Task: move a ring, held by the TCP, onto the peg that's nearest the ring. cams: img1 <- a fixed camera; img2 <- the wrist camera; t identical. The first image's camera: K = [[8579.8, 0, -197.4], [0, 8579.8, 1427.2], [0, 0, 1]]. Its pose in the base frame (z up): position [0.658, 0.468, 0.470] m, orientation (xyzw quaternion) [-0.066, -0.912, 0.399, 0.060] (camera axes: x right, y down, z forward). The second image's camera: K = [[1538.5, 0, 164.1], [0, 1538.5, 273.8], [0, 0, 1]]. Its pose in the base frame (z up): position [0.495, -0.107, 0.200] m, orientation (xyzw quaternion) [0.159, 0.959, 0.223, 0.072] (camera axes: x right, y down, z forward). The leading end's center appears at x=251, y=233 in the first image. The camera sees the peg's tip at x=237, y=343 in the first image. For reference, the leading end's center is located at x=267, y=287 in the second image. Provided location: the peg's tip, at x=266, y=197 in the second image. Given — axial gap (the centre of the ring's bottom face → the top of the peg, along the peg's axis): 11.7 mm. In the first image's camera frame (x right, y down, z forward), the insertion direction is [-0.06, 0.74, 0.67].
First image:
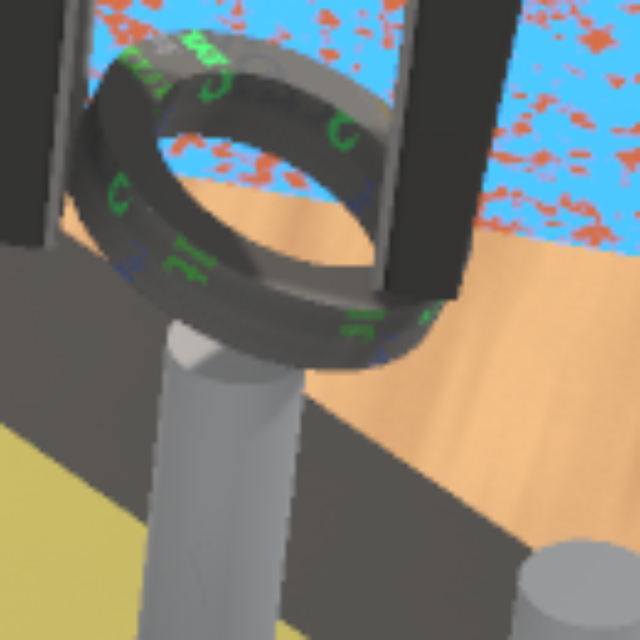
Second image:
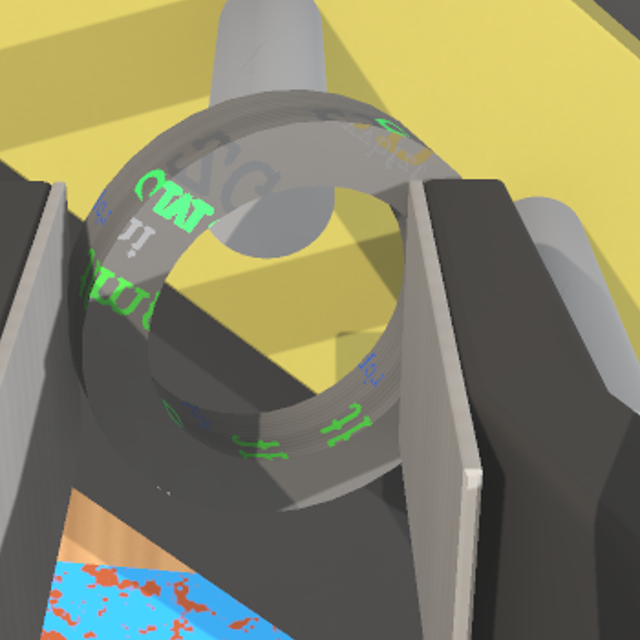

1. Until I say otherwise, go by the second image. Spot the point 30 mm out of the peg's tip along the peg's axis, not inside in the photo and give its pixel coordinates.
x=262, y=390
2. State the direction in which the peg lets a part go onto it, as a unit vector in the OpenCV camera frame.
[0.07, -0.45, 0.89]
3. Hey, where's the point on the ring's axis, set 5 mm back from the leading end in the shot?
x=289, y=318
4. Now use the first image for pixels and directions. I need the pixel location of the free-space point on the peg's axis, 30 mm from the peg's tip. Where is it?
x=274, y=13
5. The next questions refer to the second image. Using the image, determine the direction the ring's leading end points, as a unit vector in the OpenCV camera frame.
[-0.26, -0.43, 0.86]
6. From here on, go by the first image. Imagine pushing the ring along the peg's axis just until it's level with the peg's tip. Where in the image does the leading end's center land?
x=237, y=359
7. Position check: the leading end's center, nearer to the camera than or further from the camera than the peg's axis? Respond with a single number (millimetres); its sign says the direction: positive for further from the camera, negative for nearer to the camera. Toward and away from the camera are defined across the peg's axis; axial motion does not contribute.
-2.1
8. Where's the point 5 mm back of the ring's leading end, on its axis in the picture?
x=277, y=184
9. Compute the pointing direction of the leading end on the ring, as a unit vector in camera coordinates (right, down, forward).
[-0.37, 0.65, 0.66]
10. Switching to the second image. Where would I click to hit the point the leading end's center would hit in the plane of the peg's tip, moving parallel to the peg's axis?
x=268, y=221
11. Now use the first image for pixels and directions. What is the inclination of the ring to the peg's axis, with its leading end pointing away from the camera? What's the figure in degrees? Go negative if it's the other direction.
1.1
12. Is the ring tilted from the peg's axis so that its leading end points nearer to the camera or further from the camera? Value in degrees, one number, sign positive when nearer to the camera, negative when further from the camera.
-1.1
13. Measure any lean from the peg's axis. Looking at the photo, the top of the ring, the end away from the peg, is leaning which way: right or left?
right
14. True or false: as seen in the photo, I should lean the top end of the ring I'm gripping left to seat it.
True
